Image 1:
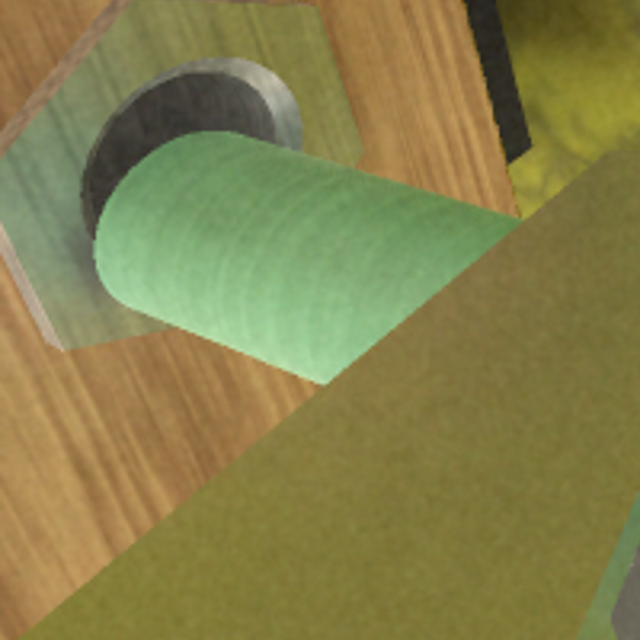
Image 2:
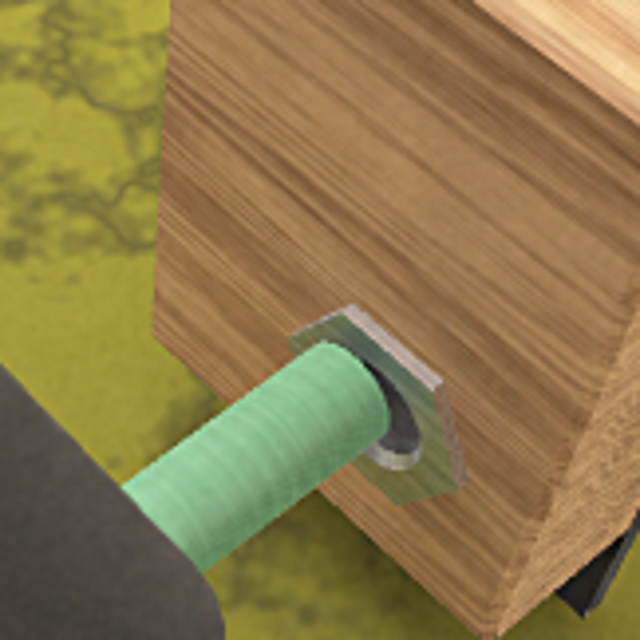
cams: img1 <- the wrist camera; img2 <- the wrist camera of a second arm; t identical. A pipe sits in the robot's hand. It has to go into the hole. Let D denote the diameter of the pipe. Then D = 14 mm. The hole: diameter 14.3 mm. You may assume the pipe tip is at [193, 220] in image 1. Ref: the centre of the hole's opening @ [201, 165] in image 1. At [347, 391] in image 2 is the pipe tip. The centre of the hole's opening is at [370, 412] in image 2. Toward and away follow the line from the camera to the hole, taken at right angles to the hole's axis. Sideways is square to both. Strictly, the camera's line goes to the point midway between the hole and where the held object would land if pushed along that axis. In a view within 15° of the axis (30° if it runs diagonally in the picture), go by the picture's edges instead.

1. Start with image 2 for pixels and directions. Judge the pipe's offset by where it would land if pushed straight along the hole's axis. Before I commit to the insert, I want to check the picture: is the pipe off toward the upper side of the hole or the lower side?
It's off toward the upper side in the picture.

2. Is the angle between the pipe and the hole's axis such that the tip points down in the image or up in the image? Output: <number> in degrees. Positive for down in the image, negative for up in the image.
0

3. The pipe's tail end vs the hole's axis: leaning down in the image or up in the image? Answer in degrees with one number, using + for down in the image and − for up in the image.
0

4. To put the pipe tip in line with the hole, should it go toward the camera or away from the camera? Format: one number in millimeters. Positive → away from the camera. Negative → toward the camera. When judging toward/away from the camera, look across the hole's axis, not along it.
1.3

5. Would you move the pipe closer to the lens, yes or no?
No

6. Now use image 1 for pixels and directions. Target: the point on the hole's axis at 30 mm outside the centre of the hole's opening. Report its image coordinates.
[489, 257]

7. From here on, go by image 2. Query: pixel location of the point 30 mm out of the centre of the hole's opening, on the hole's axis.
[190, 549]

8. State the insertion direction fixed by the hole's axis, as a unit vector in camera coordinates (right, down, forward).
[0.76, -0.56, 0.32]

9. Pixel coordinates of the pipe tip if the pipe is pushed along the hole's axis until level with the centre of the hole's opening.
[356, 385]

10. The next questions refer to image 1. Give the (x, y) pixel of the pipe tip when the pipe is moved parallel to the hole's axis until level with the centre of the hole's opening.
[181, 216]
